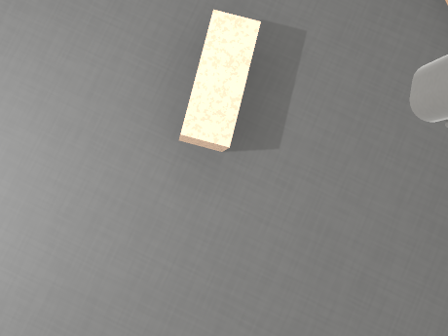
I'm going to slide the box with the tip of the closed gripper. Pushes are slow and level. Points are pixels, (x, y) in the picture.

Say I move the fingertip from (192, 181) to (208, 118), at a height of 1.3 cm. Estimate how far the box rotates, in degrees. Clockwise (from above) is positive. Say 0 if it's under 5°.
0
